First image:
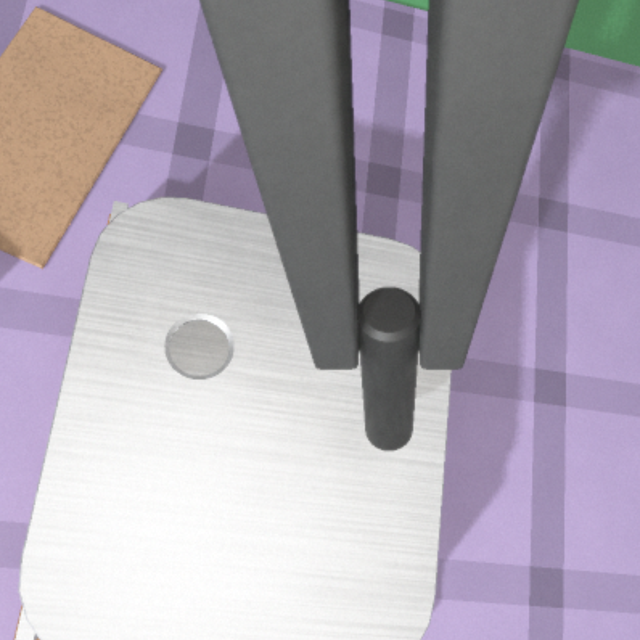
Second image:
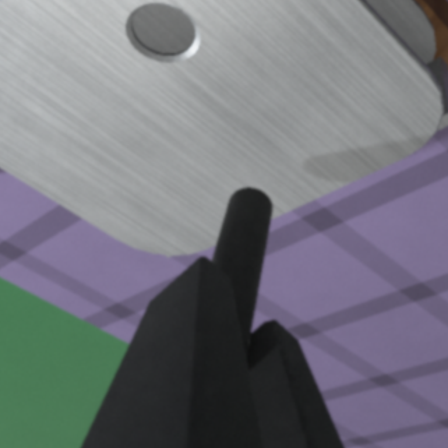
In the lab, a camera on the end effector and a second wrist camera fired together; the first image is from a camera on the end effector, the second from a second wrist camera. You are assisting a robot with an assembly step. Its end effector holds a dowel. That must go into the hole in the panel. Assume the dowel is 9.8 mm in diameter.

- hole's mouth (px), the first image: x=199, y=346
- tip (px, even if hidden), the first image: x=389, y=430
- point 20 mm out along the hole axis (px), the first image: x=203, y=320
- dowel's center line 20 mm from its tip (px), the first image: x=389, y=388
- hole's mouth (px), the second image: x=162, y=33
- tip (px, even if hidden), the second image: x=251, y=204
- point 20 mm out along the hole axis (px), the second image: x=140, y=108
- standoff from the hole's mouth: 9.0 mm
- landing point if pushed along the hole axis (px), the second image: x=254, y=172
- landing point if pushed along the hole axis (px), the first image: x=377, y=435
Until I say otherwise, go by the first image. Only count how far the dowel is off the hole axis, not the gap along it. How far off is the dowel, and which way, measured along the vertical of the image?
17.3 mm toward the bottom
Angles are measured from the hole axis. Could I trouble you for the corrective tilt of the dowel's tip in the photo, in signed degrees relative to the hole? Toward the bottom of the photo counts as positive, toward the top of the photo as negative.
-14°
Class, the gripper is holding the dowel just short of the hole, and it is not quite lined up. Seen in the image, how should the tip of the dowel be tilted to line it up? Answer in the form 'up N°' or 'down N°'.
up 14°
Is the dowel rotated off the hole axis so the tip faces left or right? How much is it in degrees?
right, 15°
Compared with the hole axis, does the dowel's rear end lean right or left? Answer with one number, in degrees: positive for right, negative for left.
-15
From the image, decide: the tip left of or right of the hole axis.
right
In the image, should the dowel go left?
Yes
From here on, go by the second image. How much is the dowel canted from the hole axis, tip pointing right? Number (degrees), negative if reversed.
5
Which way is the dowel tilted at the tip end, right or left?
Right
